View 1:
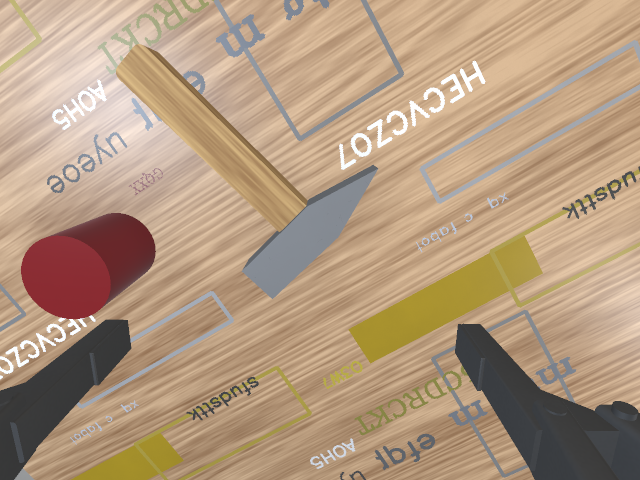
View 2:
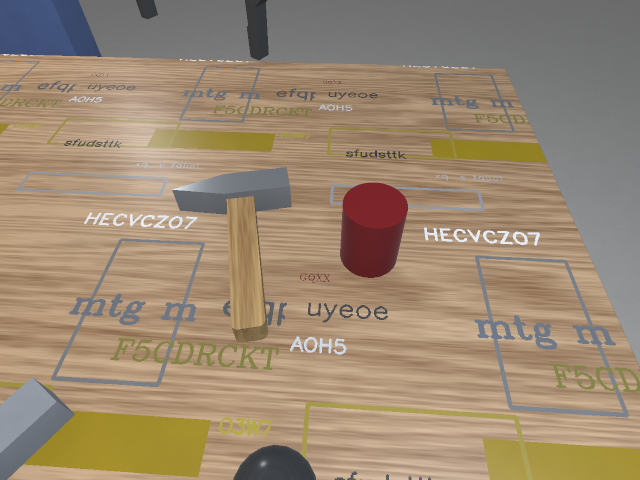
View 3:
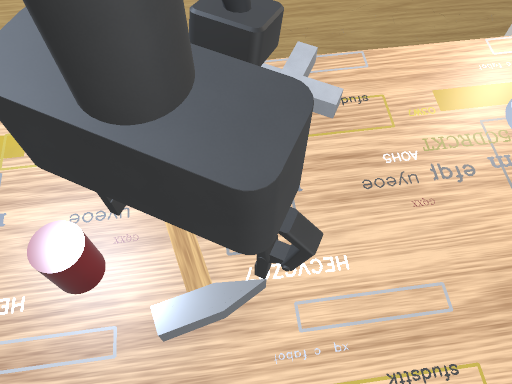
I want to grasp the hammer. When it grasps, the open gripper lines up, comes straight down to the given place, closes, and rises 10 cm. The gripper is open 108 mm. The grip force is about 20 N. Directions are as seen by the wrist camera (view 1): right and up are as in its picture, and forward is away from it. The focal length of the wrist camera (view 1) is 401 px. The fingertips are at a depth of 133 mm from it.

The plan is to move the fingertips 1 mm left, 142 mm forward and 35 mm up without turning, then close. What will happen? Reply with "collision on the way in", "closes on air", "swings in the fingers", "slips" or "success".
closes on air

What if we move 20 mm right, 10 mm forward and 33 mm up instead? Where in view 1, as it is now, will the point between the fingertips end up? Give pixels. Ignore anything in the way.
(349, 237)

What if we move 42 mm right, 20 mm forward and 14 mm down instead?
(405, 360)

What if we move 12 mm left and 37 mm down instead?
(255, 448)

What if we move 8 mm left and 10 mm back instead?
(263, 344)
